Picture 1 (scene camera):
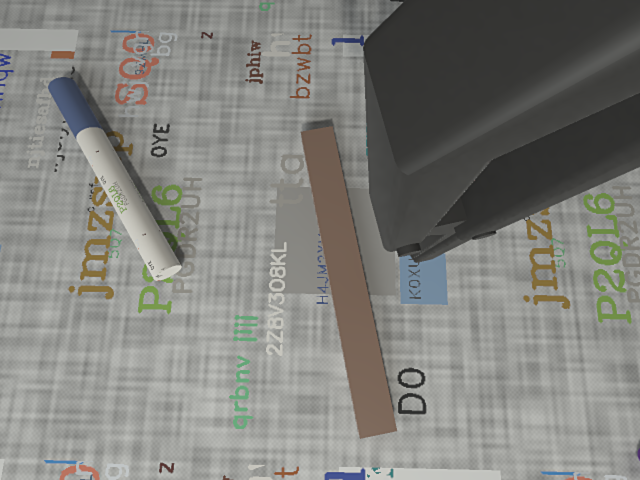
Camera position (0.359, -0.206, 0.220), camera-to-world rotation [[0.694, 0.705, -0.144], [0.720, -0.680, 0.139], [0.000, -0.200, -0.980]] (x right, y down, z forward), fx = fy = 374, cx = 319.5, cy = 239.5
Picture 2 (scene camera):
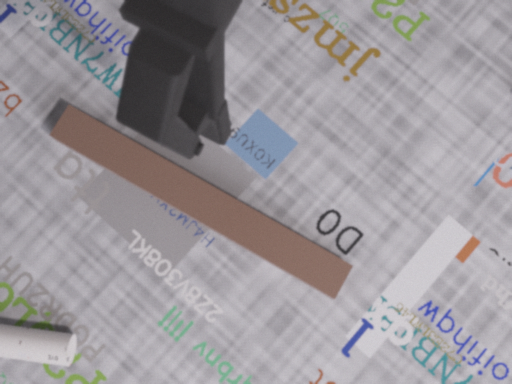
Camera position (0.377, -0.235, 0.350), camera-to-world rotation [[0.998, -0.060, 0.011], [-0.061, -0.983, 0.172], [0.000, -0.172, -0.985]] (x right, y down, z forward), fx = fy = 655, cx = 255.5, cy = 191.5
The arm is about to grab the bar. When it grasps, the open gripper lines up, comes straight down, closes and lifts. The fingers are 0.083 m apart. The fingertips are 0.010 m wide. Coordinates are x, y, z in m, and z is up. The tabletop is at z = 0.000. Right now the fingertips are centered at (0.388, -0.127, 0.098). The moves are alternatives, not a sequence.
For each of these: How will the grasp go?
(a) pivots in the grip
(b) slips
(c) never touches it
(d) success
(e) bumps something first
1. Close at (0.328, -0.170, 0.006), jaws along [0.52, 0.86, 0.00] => d
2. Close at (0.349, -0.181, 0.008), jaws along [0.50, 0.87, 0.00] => d
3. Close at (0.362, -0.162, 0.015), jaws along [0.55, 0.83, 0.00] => c
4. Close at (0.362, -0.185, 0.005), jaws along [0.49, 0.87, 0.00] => d
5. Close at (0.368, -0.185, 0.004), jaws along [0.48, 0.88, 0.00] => d
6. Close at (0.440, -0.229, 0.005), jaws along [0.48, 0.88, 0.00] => c
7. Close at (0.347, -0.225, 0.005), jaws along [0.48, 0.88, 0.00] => e
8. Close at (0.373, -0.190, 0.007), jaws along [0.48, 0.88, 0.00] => d
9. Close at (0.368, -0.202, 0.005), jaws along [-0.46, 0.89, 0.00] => e
